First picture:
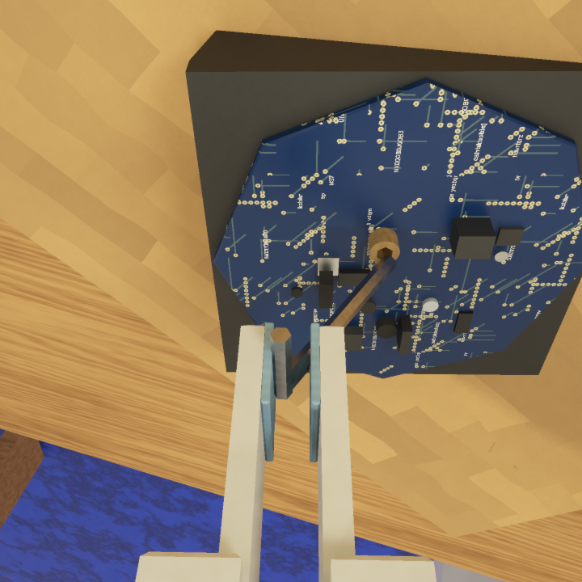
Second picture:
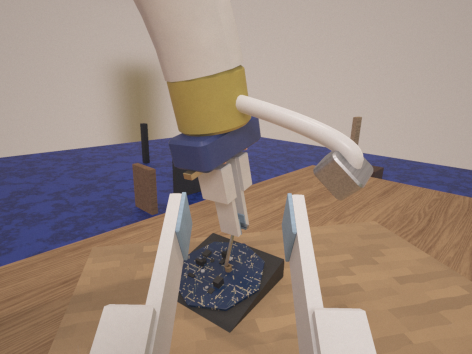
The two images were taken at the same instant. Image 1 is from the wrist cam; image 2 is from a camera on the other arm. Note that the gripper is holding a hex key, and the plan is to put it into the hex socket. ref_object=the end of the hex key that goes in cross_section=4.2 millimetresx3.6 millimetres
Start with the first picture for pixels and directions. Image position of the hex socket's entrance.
(384, 254)

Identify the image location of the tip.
(390, 260)

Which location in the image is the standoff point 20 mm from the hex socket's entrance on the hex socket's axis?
(392, 310)

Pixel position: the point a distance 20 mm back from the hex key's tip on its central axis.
(350, 307)

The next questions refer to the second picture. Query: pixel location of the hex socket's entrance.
(228, 265)

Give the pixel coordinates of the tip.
(226, 265)

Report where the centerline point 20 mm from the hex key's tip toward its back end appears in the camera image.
(229, 247)

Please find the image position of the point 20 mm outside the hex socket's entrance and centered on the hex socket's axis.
(225, 251)

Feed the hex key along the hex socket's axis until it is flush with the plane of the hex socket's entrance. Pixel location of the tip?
(226, 266)

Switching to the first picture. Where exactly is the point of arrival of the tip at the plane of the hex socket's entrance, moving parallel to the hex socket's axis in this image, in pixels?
(389, 258)

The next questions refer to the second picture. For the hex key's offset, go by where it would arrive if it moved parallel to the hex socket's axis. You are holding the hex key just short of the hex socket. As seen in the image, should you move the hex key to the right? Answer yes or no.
Yes

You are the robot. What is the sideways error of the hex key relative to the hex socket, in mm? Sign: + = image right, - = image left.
-2.1 mm

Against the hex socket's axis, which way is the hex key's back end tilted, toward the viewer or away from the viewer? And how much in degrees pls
26 degrees away

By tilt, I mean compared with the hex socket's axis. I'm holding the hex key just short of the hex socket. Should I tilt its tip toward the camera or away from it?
Away from the camera.

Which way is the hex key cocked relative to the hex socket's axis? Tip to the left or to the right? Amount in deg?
22 degrees left

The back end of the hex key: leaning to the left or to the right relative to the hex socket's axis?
Right
